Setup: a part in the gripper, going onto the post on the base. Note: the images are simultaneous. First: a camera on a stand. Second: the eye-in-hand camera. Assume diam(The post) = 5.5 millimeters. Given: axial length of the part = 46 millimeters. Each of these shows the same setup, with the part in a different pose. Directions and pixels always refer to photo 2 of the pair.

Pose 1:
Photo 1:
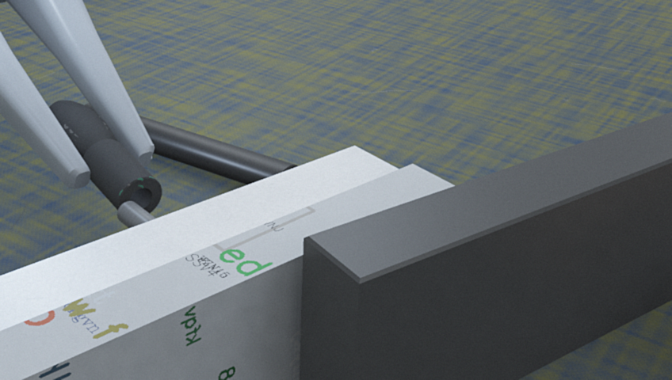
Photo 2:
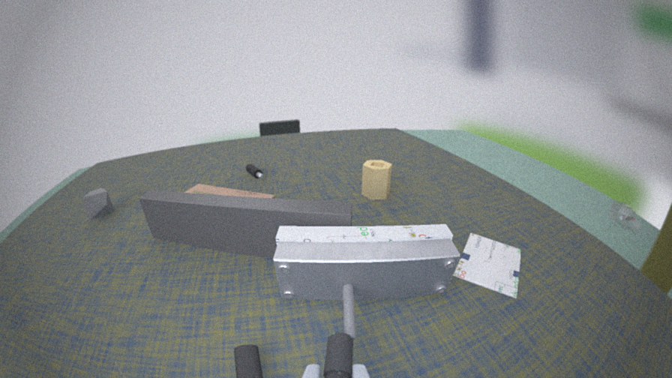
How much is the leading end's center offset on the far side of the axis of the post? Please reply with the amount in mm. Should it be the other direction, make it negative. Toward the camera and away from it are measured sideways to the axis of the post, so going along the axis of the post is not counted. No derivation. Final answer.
-1.4

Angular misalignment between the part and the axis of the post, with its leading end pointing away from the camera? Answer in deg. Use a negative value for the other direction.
5.7
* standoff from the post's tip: 0.8 mm

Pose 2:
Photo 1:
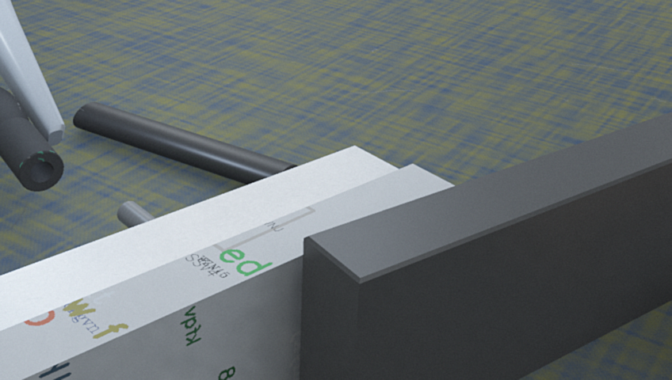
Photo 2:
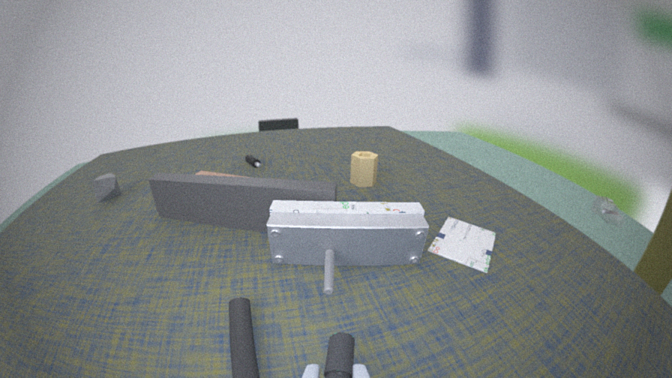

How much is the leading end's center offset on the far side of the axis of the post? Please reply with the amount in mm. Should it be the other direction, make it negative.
0.3

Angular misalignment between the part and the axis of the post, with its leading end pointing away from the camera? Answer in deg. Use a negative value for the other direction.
4.2
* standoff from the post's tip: 29.4 mm

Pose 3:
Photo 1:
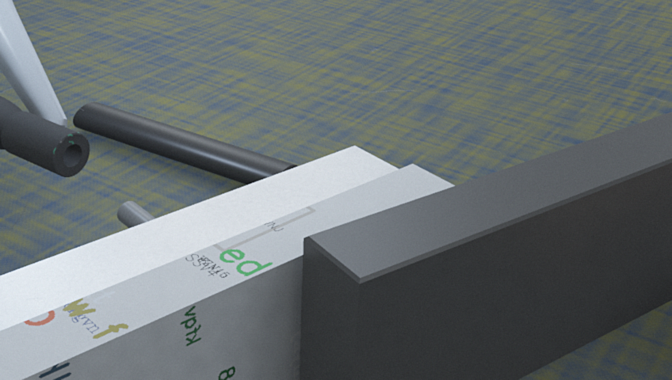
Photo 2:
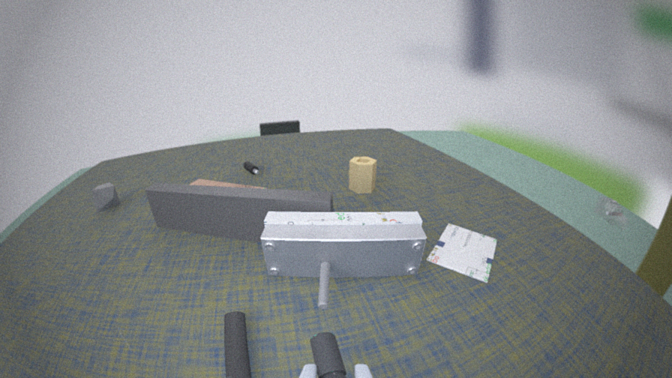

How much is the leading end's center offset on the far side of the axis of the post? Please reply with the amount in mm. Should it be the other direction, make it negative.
-5.2

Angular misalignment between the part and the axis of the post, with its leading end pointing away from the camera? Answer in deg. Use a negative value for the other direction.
1.3
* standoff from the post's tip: 23.3 mm

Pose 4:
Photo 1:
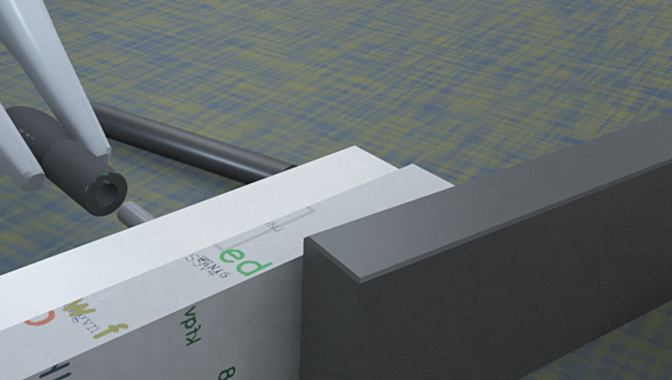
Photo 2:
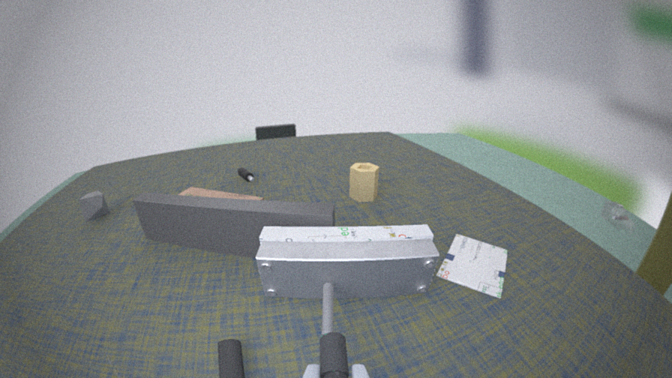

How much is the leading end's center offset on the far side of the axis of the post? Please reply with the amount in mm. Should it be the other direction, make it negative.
-3.2

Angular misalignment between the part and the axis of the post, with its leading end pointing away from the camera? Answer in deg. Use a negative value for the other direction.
2.9
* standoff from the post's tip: 4.1 mm

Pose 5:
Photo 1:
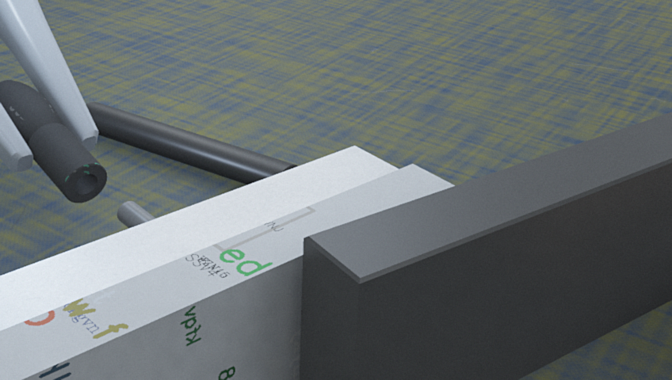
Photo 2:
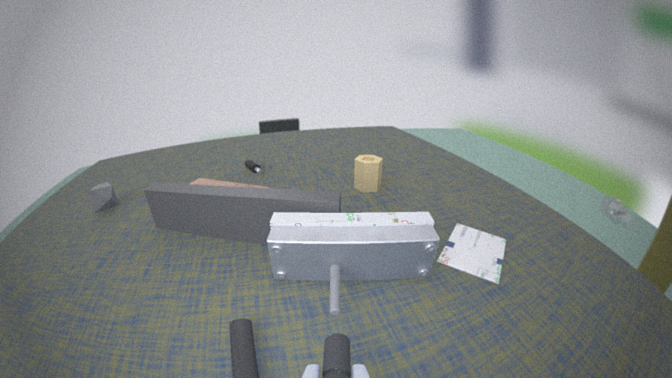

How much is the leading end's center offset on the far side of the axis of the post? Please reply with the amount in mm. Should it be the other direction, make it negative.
-0.1

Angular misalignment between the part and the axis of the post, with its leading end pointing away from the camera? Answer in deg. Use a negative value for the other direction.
10.3
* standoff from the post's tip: 16.8 mm
